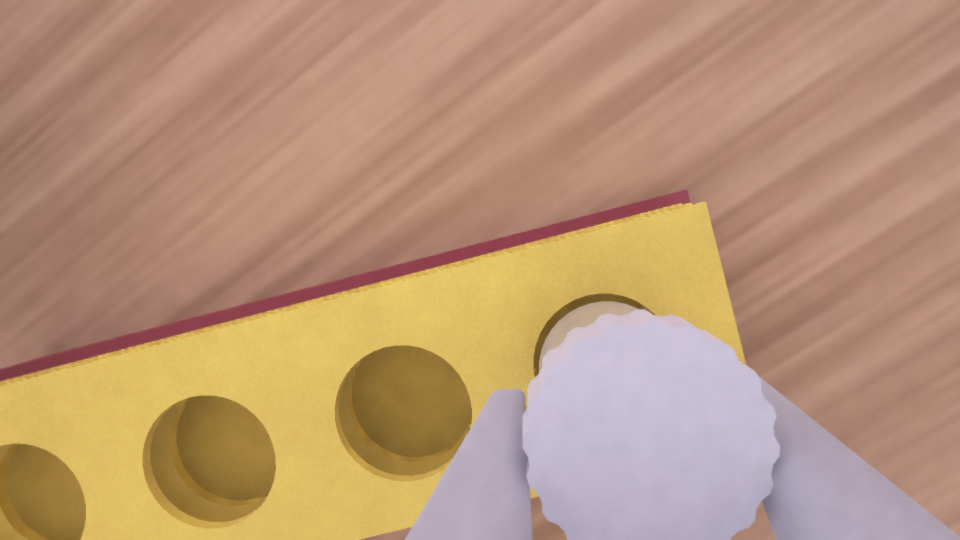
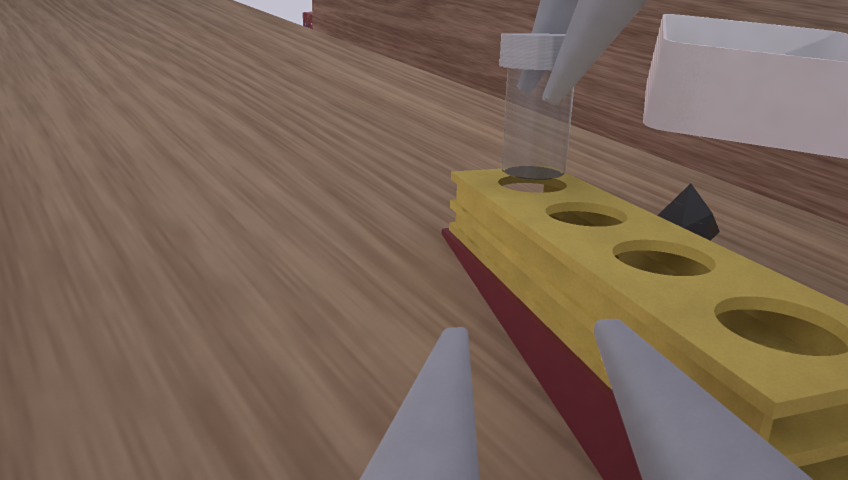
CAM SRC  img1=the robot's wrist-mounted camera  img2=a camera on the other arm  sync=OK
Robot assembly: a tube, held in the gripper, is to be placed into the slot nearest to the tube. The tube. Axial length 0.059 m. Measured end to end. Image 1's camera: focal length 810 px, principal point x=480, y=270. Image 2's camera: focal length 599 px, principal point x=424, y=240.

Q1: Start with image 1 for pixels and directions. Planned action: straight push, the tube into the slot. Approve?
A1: Yes. It's lined up and straight, so guide it straight in.
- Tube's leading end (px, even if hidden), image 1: x=606, y=367
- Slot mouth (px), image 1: x=603, y=363
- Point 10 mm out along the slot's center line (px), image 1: x=608, y=372
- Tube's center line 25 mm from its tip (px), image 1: x=620, y=393
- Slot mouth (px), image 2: x=532, y=183
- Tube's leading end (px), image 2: x=533, y=172
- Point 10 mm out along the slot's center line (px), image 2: x=533, y=161
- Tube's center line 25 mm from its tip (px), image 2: x=537, y=116
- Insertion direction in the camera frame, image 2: [-0.02, 0.94, 0.35]
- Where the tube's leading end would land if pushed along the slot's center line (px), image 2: x=532, y=183
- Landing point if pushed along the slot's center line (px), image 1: x=603, y=363
